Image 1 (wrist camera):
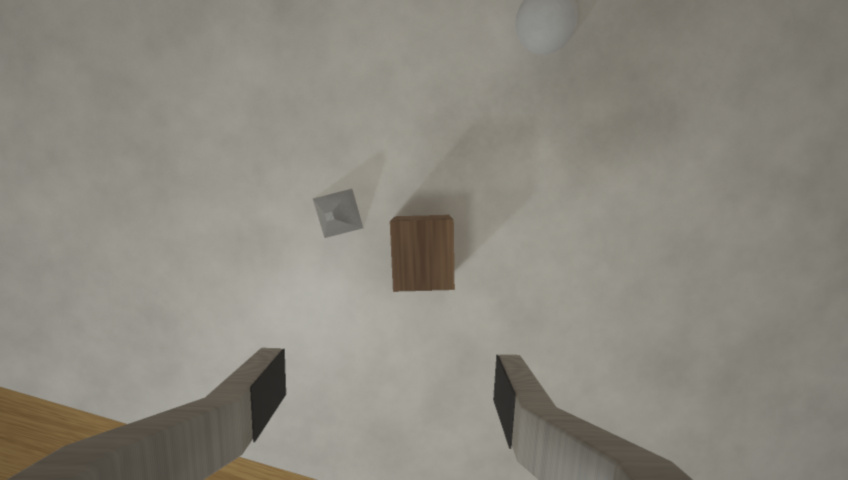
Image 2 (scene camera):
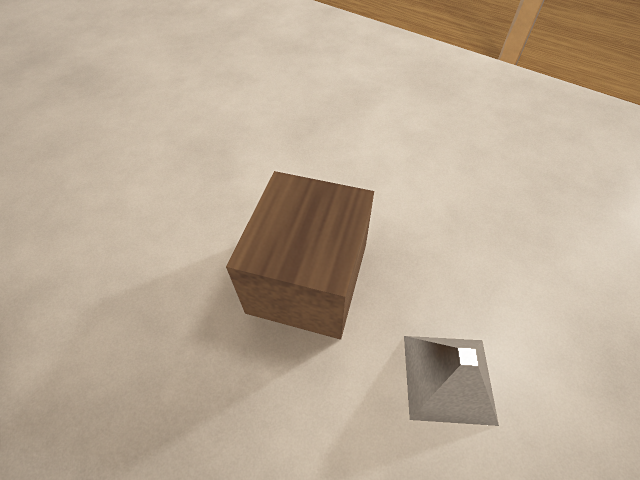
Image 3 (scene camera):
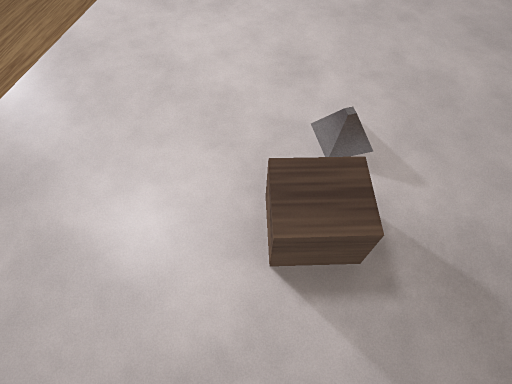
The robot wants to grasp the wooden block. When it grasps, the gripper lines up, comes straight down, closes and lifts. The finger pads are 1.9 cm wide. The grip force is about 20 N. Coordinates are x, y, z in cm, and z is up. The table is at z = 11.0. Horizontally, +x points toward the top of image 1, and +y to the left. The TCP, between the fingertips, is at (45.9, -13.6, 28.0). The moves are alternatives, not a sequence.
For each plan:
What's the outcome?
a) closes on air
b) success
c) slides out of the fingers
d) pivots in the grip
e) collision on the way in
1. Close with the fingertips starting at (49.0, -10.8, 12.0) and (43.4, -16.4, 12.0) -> c
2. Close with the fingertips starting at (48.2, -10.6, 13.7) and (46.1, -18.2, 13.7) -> b
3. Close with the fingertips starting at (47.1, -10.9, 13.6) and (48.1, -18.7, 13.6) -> b
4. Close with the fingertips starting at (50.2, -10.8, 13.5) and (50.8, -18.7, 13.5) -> b
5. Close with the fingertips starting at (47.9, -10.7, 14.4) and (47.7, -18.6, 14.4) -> b
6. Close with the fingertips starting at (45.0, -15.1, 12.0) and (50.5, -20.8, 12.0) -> e
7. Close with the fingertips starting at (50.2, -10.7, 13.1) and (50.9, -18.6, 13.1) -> b
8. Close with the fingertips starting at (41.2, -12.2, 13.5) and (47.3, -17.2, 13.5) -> e
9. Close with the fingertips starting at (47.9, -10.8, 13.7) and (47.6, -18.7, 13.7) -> b
